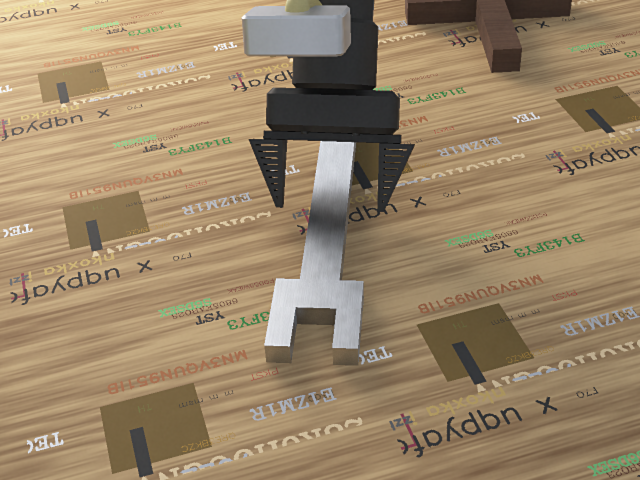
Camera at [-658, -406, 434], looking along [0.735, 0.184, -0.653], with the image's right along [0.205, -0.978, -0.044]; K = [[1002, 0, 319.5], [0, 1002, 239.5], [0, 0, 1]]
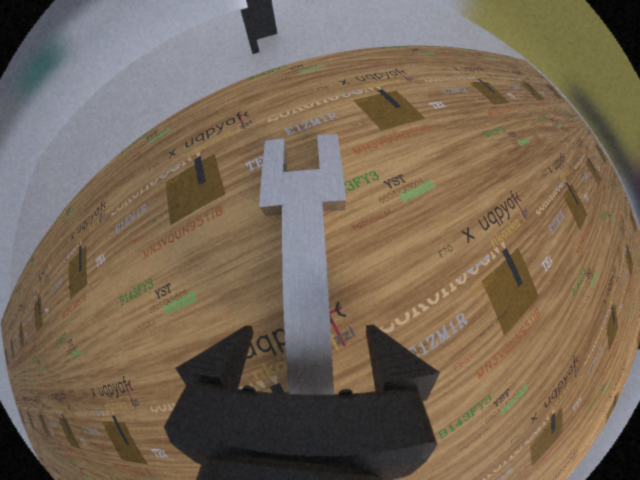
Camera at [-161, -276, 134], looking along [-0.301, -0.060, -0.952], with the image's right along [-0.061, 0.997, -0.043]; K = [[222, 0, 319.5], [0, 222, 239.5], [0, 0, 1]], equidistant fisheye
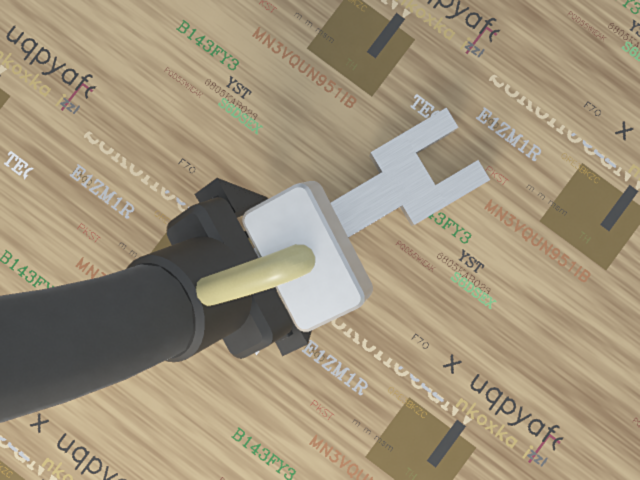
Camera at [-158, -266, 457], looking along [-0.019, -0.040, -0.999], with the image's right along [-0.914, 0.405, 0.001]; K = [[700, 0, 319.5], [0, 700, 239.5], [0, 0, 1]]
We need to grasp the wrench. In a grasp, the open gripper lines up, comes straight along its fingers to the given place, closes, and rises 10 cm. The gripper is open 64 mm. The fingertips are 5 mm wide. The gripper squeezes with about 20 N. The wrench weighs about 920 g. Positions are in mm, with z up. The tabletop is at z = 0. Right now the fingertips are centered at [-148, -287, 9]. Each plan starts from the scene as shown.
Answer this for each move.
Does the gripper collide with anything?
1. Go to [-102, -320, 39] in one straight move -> No.
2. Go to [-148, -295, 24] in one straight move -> No.
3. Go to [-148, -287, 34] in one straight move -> No.
